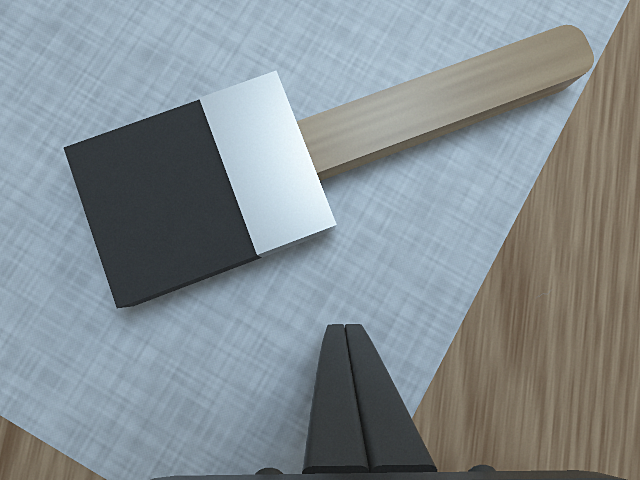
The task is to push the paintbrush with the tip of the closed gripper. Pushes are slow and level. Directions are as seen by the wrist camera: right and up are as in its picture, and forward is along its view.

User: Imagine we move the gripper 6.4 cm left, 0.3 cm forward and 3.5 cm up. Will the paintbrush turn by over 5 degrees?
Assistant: Yes.

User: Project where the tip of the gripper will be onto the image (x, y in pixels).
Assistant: (145, 219)

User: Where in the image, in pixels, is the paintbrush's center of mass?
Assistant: (293, 157)

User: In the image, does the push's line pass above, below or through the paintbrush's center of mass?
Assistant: Below it
